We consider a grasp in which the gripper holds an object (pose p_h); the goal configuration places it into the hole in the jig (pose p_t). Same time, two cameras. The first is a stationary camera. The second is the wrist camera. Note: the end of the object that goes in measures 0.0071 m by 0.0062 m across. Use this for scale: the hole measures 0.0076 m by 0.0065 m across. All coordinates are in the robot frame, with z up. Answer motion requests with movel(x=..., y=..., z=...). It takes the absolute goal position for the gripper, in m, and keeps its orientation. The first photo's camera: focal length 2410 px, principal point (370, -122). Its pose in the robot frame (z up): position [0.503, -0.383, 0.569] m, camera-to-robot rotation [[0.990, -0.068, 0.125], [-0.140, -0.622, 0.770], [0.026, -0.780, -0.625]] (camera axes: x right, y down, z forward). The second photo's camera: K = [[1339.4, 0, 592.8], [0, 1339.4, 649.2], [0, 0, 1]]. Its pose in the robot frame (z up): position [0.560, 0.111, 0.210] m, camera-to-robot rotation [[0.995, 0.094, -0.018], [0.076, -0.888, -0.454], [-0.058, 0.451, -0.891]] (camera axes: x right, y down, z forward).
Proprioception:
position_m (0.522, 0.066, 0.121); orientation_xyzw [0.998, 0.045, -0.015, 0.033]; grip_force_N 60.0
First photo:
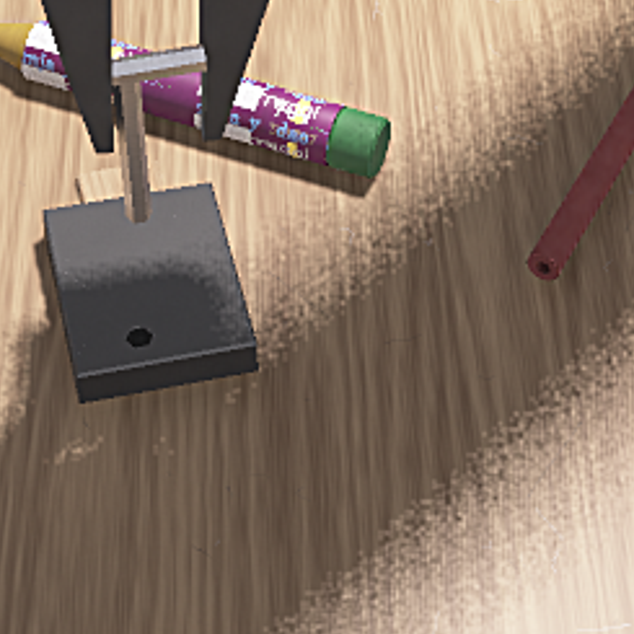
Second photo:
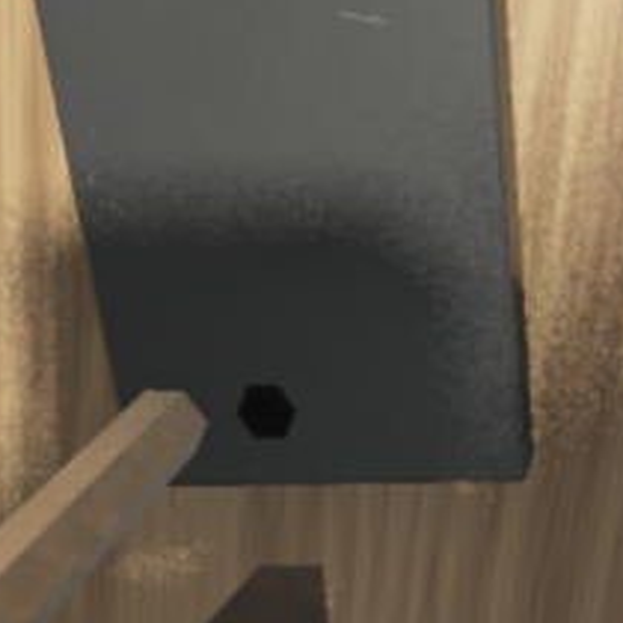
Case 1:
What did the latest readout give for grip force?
60.0 N
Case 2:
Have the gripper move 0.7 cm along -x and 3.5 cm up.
movel(x=0.515, y=0.066, z=0.156)
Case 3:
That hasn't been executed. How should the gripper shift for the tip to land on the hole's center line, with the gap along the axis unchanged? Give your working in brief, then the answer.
Now at (0.522, 0.066, 0.121)
Move by (-0.002, -0.011, 0.000)
x: 0.522 - 0.002 = 0.520
y: 0.066 - 0.011 = 0.055
z: 0.121 + 0.000 = 0.121
So: movel(x=0.520, y=0.055, z=0.121)
